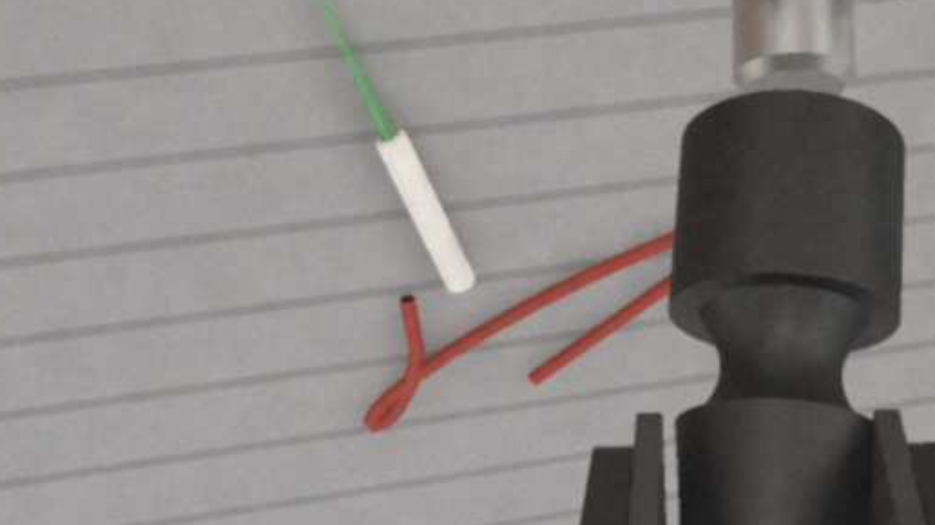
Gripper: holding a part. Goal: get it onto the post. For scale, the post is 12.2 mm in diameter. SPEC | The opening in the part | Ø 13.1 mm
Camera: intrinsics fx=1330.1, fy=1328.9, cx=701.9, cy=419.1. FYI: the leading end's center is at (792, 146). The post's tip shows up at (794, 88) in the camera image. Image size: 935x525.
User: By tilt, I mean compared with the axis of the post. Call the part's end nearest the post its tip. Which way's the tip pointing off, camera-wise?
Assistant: Away from the camera.
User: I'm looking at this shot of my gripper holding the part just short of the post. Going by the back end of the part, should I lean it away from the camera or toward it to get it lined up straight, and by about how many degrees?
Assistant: Away from the camera, 9°
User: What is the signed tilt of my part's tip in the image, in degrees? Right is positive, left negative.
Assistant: 4°
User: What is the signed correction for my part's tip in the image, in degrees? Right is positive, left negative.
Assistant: -4°
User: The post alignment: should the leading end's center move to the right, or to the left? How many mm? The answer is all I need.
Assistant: Right, 0.3 mm
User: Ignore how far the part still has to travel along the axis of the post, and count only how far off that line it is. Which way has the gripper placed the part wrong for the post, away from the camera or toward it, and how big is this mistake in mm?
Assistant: Toward the camera, 4.6 mm.
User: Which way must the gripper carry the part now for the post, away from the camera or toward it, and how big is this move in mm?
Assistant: Away from the camera, 4.6 mm.
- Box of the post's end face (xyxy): [744, 69, 844, 107]
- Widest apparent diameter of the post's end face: 99 px
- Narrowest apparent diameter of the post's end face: 37 px
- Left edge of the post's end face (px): (745, 90)
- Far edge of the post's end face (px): (794, 106)
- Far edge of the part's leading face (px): (792, 196)
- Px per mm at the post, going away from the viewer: 3.8
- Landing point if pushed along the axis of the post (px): (790, 70)
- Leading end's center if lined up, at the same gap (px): (796, 162)
